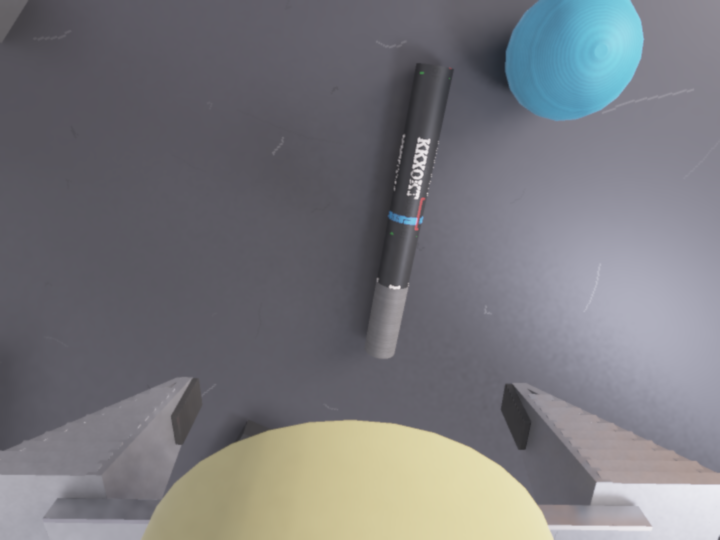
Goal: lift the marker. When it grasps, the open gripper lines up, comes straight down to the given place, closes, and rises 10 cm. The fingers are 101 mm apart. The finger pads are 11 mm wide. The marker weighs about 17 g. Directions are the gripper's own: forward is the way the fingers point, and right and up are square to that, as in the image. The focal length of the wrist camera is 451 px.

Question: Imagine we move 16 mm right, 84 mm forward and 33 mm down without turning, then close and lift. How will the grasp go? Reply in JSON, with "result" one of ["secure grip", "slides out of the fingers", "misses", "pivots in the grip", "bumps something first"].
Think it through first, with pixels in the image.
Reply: Open fingertips: (289, 344) and (477, 347)
Their height above the table: 7 mm
Way in: clear.
The fingers overlap it by 10 mm from their tips.
Width at the pads: 16 mm
Once gripped, the pads press on it head-on.
Weight: about 17 g
Center of mass: (403, 226), 67 mm horizontally from the middle of where it's gripped
The pads can hold that.
Answer: {"result": "secure grip"}

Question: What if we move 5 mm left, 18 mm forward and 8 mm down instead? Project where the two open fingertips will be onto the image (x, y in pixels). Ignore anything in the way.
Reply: (204, 379) and (471, 384)

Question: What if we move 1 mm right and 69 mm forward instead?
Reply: (249, 300) and (461, 304)
